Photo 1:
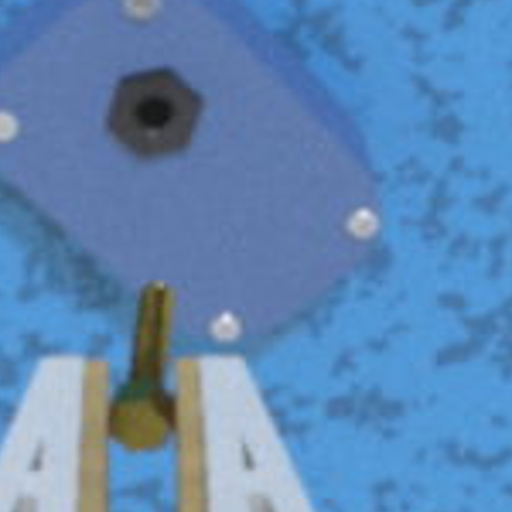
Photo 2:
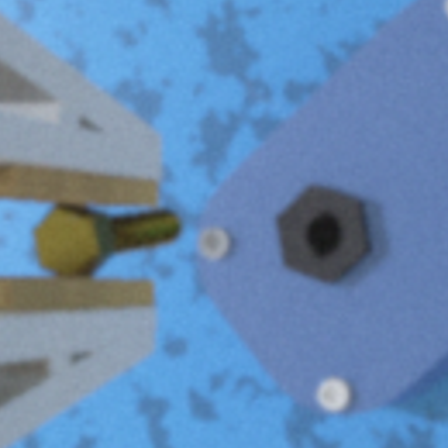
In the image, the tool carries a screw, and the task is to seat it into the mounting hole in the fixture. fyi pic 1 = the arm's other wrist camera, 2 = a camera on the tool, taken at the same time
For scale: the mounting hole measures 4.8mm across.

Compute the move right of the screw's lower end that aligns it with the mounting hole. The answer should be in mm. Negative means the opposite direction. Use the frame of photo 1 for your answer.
+0.2
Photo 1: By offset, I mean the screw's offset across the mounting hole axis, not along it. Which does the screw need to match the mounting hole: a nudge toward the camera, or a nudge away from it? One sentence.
It needs a nudge away from the camera.
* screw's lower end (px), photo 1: (157, 296)
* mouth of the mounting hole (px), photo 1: (154, 116)
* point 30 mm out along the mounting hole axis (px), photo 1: (157, 233)
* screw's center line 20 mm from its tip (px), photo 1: (142, 412)
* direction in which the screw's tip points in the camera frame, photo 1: [0.09, -0.64, 0.76]
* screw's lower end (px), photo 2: (165, 226)
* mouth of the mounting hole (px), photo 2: (320, 234)
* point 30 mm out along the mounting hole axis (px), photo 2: (227, 228)
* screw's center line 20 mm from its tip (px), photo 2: (76, 240)
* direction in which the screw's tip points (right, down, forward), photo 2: [0.38, -0.03, 0.92]
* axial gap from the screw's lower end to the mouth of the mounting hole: 44.2 mm
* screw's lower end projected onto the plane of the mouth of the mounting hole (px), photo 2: (315, 235)
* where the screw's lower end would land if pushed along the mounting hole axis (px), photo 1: (153, 111)
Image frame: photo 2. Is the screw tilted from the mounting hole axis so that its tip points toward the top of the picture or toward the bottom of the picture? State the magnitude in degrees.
up, 5°
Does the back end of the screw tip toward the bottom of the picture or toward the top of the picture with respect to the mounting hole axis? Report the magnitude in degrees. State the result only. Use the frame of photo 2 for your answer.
down, 5°
